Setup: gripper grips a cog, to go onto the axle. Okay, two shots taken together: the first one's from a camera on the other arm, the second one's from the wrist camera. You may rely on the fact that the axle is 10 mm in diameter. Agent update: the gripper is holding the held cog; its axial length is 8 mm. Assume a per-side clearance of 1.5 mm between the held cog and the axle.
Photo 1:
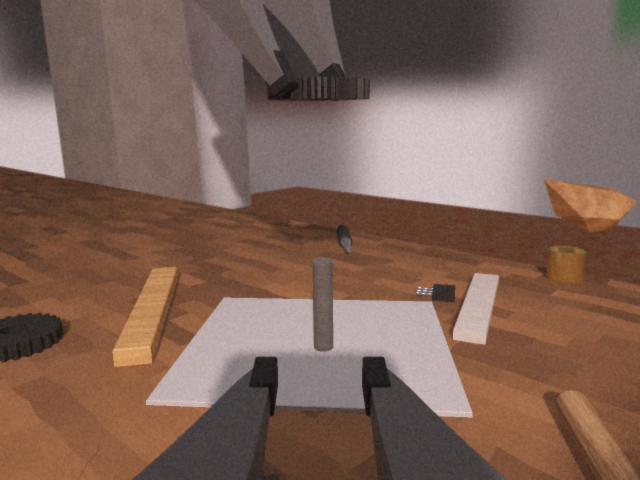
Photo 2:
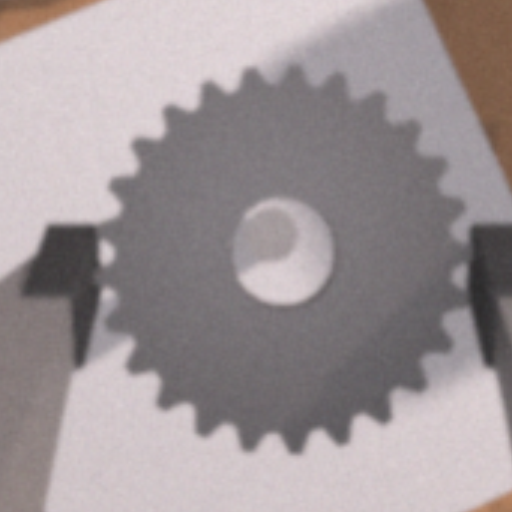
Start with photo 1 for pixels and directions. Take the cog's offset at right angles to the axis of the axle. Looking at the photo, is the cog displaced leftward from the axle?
Yes
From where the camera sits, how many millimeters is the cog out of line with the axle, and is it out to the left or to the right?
1 mm, to the left
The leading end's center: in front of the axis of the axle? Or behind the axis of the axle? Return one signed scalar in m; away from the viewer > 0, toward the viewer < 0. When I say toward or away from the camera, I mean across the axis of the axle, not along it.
-0.001
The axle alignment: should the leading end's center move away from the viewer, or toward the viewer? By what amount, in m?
0.001 m away
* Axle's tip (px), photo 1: (322, 260)
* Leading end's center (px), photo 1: (318, 99)
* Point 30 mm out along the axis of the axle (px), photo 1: (321, 199)
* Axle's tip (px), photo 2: (271, 234)
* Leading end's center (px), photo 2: (282, 251)
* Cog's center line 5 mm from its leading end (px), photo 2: (283, 252)
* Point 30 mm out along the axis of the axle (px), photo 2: (272, 238)
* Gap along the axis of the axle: 0.076 m
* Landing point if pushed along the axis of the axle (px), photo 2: (276, 237)
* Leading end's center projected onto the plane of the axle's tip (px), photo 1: (320, 261)
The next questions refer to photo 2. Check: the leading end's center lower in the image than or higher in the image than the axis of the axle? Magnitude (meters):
0.001 m lower
